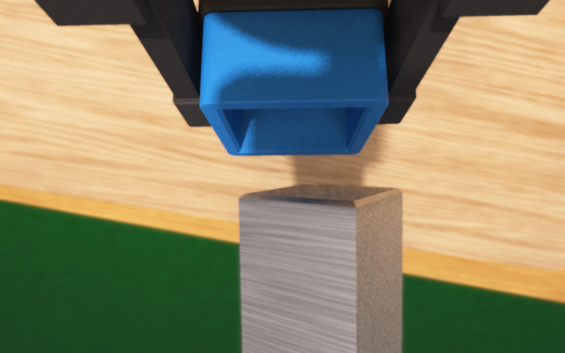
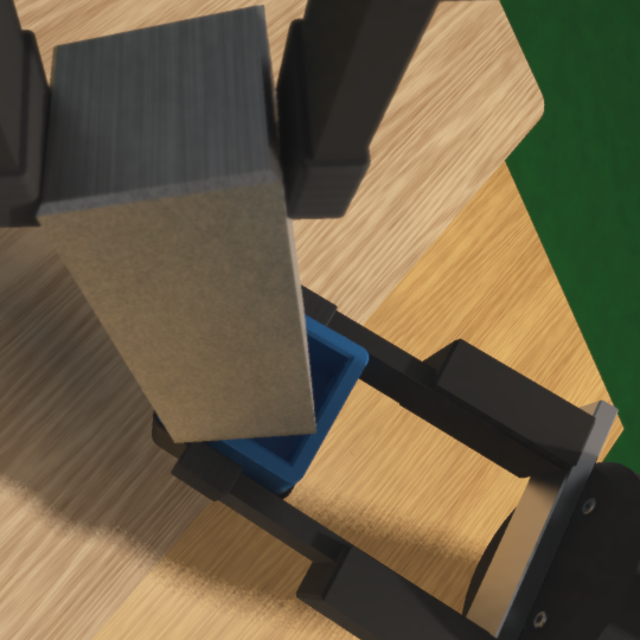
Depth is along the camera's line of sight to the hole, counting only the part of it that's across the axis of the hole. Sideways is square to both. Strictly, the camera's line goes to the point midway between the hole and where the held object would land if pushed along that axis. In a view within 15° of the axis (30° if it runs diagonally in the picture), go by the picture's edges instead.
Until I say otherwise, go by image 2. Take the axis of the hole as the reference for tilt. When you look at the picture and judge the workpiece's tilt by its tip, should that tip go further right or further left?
The tip should go further left.
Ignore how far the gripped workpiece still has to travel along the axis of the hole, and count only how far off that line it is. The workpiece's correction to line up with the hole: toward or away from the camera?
Away
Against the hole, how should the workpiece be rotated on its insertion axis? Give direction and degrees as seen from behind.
Clockwise 33°
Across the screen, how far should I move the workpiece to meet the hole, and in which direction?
5.6 mm to the right
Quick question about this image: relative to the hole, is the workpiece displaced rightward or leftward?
It's displaced leftward.
